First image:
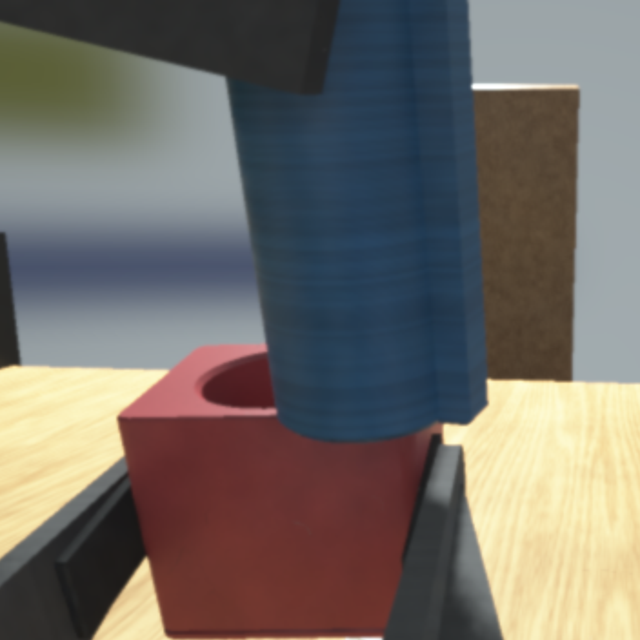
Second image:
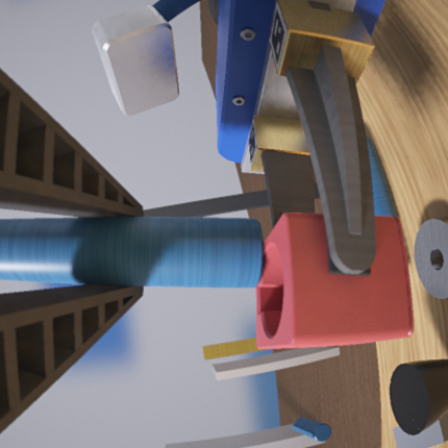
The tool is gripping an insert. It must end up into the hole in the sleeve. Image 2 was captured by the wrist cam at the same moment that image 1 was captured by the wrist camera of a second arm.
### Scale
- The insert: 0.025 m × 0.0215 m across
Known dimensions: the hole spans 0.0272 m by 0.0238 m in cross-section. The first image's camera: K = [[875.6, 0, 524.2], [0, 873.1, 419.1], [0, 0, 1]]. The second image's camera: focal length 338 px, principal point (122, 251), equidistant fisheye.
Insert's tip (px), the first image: (369, 409)
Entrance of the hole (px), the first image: (292, 374)
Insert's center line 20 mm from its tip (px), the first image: (352, 243)
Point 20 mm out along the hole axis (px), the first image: (271, 225)
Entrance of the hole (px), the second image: (270, 290)
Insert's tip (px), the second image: (256, 253)
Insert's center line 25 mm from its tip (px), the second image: (176, 252)
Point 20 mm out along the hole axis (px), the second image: (195, 290)
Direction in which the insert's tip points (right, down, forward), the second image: [0.98, 0.01, -0.18]
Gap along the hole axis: 0.2 mm
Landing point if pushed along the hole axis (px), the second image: (257, 253)
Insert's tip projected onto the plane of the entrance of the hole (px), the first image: (370, 411)

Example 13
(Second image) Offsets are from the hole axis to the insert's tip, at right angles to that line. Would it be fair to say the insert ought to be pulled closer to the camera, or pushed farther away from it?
pulled

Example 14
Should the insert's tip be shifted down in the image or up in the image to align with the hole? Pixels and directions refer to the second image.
Down

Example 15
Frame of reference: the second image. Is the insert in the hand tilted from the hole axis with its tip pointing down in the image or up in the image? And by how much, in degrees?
0°

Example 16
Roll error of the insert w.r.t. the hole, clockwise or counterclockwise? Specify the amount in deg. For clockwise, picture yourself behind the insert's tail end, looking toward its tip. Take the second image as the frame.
17° clockwise

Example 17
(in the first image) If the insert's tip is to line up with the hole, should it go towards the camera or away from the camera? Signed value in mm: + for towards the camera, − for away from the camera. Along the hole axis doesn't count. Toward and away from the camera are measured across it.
-17.0

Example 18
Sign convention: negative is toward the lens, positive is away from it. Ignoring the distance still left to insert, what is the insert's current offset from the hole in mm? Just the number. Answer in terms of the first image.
-17.0

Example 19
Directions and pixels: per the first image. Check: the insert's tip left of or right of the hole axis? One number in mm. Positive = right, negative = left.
9.0

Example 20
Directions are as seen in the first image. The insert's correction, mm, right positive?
-9.0 mm
